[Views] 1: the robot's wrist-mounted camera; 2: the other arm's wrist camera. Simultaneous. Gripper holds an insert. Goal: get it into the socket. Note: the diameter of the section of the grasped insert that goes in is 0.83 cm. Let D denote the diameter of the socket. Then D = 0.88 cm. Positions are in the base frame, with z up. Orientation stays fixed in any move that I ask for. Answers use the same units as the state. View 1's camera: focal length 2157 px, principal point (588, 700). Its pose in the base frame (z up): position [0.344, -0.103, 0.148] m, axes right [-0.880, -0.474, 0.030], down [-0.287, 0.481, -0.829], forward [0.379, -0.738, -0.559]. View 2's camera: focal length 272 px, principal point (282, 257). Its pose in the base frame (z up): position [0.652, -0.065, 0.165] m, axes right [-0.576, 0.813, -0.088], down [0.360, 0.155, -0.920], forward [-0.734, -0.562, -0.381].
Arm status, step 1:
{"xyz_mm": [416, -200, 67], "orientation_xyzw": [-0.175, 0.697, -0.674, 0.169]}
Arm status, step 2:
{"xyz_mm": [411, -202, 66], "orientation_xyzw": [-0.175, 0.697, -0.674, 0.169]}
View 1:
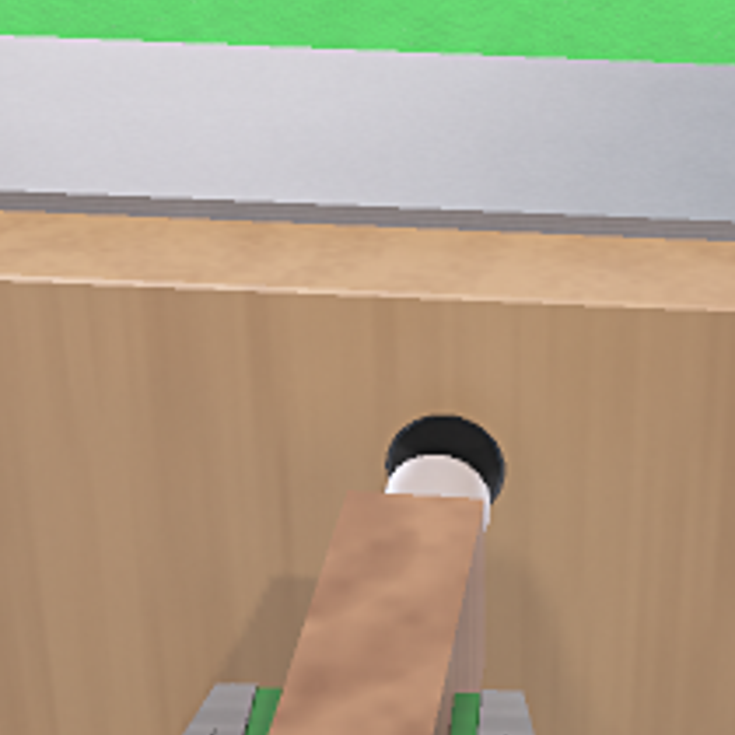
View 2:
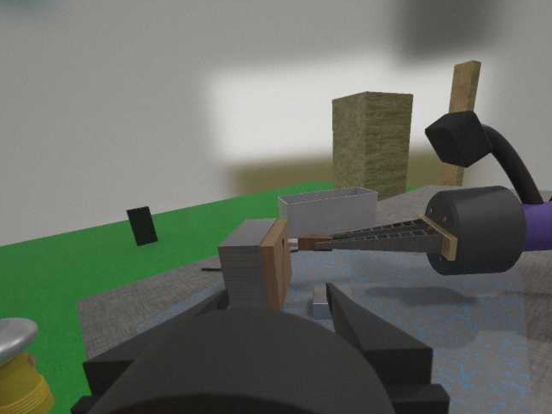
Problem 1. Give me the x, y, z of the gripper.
[411, -202, 66]
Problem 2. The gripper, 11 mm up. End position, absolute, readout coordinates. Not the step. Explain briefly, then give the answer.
Now at [411, -202, 66]
Move by [0, 0, 11]
x: 411 + 0 = 411
y: -202 + 0 = -202
z: 66 + 11 = 77
Final answer: [411, -202, 77]
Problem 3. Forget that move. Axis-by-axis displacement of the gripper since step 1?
[-5, -2, -1]
